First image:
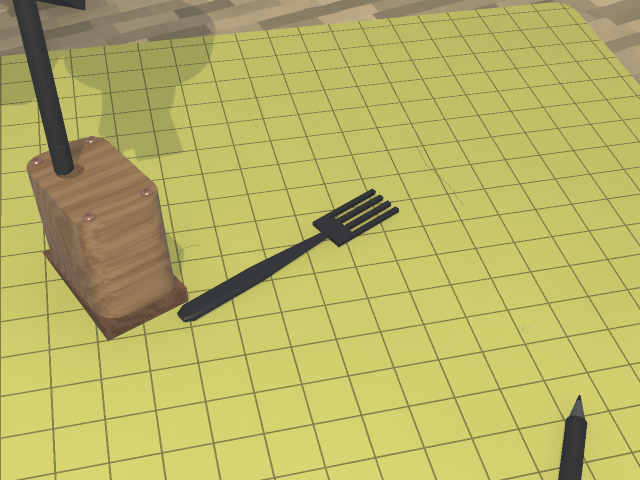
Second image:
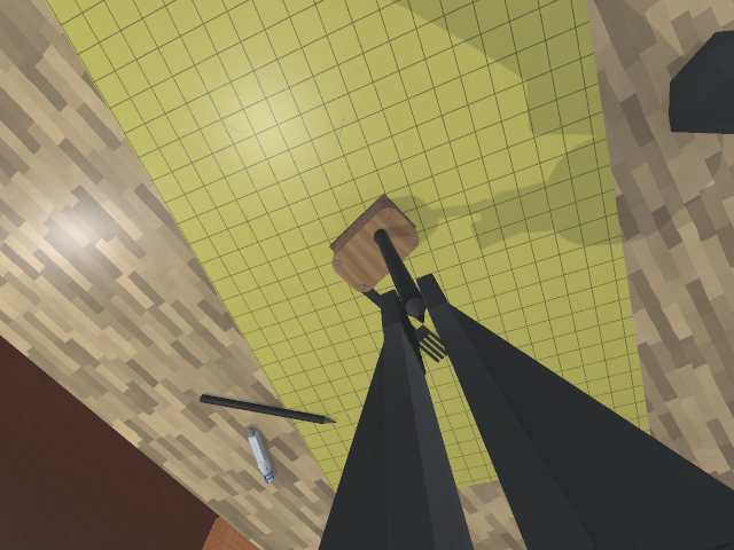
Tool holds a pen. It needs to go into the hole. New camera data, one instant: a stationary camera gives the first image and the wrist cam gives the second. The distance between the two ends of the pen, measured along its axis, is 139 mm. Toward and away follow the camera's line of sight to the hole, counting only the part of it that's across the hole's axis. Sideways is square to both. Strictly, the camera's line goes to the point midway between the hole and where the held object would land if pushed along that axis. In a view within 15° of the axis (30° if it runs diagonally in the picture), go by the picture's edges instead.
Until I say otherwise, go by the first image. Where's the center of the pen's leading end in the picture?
(64, 171)
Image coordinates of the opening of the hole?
(70, 170)
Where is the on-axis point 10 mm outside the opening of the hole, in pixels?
(64, 149)
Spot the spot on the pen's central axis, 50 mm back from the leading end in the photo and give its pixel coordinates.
(37, 56)
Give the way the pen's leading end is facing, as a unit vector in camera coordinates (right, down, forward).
[0.03, 0.81, 0.59]
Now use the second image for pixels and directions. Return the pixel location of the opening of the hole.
(381, 237)
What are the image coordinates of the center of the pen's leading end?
(380, 234)
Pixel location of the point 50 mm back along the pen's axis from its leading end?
(389, 252)
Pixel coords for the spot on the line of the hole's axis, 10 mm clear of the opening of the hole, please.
(382, 240)
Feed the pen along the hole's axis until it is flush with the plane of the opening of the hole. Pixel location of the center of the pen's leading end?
(380, 234)
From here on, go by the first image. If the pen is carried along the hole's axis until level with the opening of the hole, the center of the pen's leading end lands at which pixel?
(64, 171)
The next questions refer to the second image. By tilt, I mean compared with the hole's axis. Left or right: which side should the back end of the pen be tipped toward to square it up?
Left
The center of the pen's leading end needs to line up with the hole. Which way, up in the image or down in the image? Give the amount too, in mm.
Down, 1.9 mm
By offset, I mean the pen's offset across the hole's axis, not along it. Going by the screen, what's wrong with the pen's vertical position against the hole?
It's high
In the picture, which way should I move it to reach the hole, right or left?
right
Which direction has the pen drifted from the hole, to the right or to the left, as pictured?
It has drifted to the left.
